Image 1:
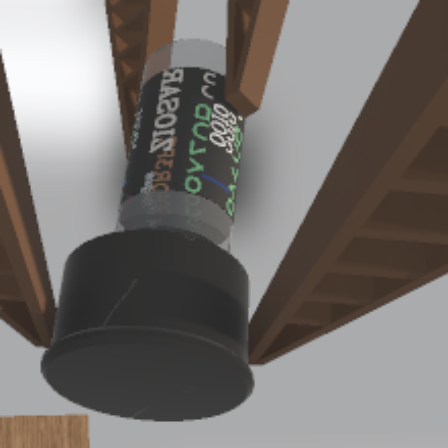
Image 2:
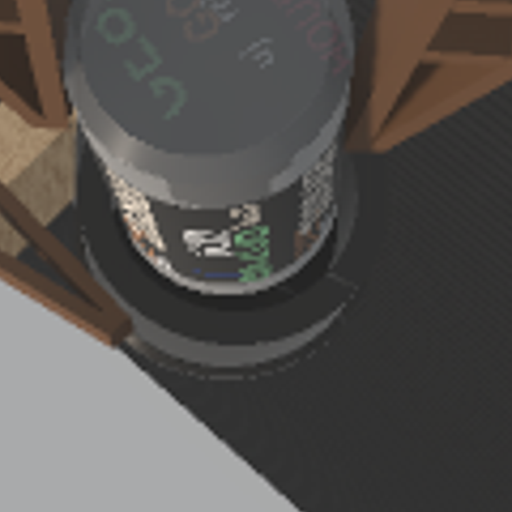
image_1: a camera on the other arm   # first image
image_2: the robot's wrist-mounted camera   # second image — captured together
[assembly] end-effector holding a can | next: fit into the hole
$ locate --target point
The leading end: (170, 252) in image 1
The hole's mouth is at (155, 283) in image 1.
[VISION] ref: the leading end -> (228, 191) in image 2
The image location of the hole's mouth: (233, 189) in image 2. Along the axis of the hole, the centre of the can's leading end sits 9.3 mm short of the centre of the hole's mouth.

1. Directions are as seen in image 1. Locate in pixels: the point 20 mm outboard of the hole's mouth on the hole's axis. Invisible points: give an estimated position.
(162, 209)
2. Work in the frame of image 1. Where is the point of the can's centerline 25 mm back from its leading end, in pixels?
(184, 159)
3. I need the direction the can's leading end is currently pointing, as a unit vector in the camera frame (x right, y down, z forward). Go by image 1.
[-0.15, 0.93, -0.33]
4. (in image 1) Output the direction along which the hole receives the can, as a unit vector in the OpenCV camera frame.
[-0.10, 0.90, -0.42]
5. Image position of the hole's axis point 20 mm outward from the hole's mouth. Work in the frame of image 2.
(243, 147)
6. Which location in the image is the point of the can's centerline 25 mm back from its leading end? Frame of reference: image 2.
(218, 127)
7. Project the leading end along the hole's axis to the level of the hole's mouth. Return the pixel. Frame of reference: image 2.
(224, 209)
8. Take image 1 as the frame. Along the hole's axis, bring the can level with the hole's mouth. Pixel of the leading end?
(167, 287)
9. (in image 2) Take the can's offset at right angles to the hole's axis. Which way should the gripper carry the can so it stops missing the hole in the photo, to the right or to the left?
It should carry it to the right.
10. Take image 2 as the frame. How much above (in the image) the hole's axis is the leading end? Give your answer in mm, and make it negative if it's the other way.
-2.7
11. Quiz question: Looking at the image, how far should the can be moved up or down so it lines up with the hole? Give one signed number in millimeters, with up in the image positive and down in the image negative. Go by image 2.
+2.7 mm
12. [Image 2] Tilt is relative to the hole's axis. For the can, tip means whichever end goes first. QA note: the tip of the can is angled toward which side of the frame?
Right
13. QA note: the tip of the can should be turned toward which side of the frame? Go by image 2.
Left
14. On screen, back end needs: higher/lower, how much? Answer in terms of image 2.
Lower, 2°
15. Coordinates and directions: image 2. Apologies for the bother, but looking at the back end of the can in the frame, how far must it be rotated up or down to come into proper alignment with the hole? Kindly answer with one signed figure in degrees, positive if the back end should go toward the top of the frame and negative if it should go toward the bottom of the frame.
-2°
